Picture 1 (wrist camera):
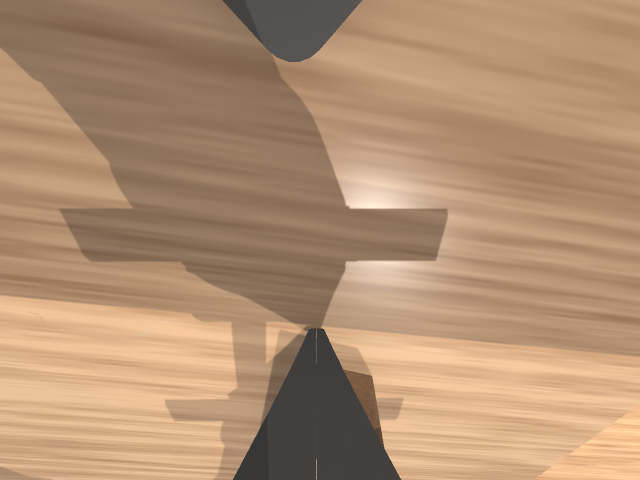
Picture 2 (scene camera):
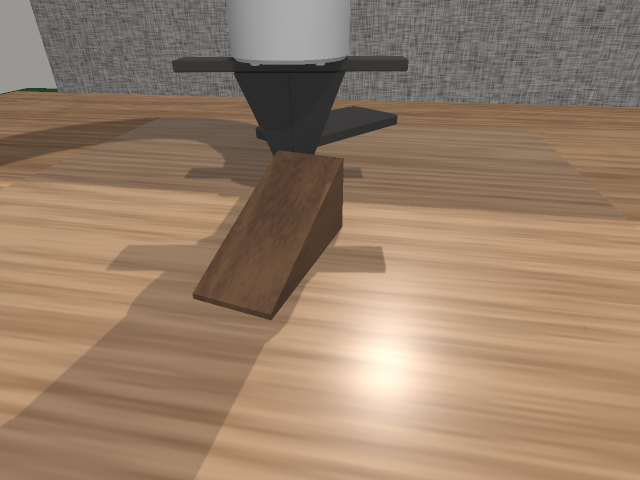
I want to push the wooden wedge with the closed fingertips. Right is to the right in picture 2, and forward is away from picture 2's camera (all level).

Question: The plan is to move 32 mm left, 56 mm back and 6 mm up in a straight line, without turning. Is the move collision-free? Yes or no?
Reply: No
